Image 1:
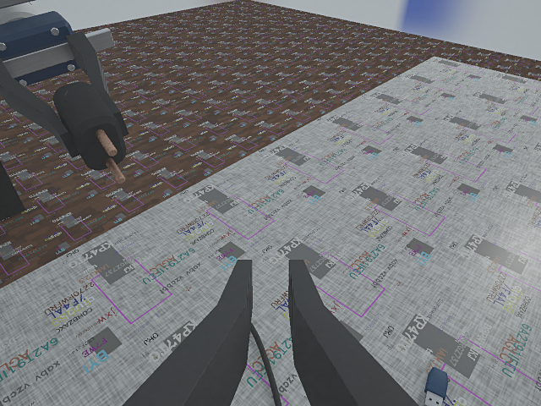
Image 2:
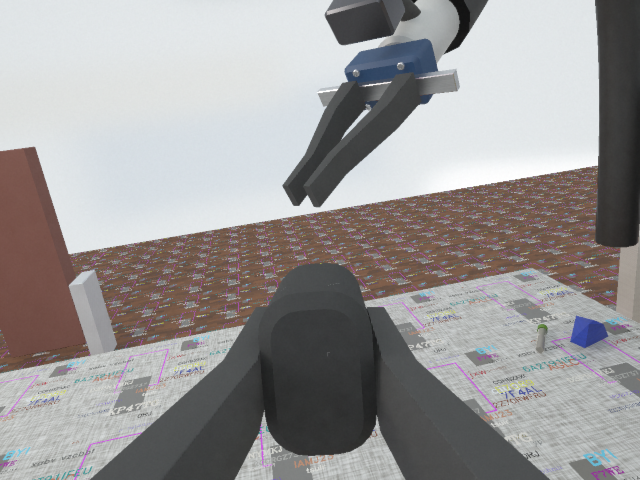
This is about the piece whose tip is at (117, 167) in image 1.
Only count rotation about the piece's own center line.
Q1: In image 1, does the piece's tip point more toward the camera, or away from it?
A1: toward
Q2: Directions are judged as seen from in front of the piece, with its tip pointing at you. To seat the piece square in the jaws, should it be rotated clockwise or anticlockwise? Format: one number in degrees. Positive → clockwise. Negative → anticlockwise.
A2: -4
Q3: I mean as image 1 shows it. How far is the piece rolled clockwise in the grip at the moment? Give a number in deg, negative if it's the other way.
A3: 4
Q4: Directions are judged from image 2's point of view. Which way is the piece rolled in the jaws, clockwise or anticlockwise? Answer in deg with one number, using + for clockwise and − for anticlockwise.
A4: -4
